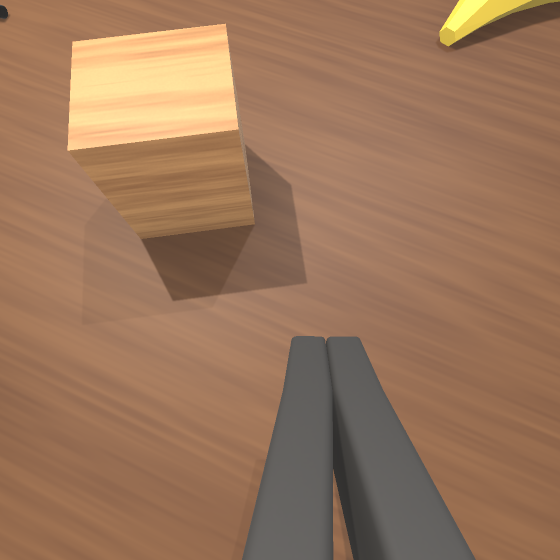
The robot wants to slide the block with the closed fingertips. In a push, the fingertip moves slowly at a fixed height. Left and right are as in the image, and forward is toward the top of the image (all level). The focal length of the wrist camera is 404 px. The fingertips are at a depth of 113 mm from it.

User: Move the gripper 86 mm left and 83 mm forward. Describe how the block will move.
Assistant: It slides, and turns clockwise by about 40° (seen from above).

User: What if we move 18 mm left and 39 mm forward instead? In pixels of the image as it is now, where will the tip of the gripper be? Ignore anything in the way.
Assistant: [260, 242]

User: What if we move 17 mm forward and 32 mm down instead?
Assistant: [315, 332]

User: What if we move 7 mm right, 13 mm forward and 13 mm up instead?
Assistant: [354, 314]

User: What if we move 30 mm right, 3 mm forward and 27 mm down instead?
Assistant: [404, 370]

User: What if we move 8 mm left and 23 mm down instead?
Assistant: [294, 378]
